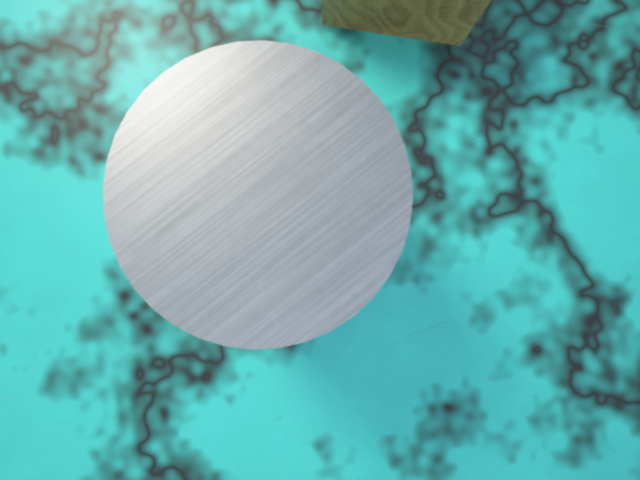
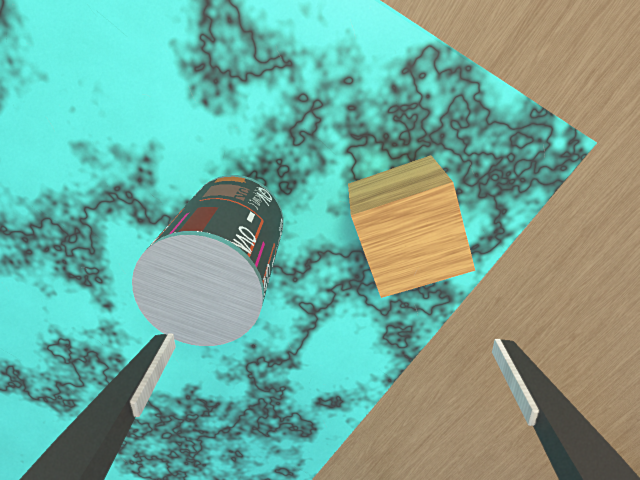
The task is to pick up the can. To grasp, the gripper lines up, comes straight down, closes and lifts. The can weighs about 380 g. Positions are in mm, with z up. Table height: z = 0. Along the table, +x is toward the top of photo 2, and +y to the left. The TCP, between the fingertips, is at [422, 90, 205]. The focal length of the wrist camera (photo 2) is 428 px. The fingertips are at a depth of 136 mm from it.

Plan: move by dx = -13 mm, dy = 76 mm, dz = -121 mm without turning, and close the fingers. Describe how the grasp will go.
It slips out as the fingers close.

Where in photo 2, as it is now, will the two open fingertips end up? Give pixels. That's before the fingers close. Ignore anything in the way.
[120, 225] and [290, 226]

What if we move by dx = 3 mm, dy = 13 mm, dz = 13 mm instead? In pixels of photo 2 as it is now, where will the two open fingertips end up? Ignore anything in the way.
[114, 359] and [464, 365]

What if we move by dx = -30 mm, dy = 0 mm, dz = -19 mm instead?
[202, 369] and [462, 374]

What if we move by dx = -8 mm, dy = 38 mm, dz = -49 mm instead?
[128, 280] and [362, 283]

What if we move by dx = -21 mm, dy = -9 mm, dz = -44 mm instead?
[237, 313] and [472, 316]

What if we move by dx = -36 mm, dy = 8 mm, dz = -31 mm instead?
[194, 360] and [434, 364]

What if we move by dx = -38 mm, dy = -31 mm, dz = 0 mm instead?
[275, 428] and [562, 434]

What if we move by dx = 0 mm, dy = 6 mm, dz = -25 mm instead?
[181, 297] and [453, 301]
